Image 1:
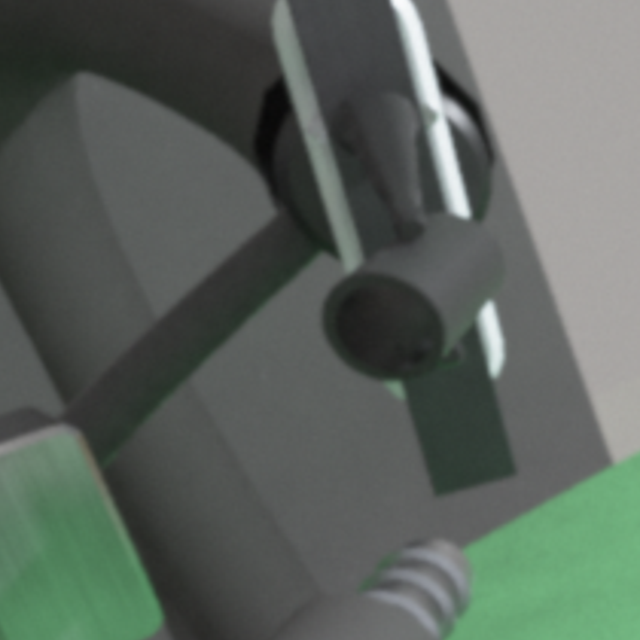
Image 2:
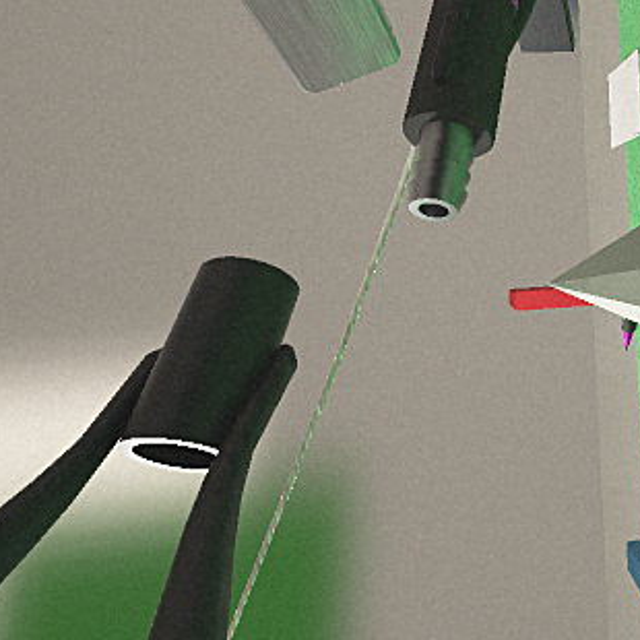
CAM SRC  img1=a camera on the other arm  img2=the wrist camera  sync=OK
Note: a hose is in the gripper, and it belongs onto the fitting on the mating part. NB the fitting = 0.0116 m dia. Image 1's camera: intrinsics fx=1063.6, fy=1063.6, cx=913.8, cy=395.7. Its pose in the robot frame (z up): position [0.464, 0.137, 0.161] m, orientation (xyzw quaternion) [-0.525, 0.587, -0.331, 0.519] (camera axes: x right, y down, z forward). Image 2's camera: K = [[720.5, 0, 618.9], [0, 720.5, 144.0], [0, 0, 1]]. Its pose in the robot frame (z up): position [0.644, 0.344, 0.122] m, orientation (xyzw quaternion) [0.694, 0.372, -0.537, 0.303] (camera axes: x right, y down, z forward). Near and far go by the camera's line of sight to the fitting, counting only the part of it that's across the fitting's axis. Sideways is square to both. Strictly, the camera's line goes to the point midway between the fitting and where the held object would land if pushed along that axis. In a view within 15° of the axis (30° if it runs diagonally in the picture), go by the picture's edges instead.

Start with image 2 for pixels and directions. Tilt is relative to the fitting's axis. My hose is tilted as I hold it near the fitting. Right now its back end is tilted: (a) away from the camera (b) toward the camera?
b
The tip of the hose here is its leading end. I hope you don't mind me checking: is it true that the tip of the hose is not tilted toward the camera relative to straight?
Yes
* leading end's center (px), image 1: [383, 329]
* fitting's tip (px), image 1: [437, 569]
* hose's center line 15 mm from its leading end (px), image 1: [423, 290]
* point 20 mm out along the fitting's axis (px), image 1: [500, 485]
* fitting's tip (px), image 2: [433, 210]
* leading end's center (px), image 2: [250, 280]
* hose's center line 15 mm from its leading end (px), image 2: [215, 368]
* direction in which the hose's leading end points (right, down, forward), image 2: [0.03, -0.76, 0.64]
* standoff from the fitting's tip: 18.5 mm
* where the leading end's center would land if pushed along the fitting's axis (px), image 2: [284, 183]
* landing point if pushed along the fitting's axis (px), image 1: [304, 391]
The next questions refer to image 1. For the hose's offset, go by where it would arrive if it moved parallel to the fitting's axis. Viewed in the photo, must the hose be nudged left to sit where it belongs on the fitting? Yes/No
No
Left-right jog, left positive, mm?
-24.8 mm
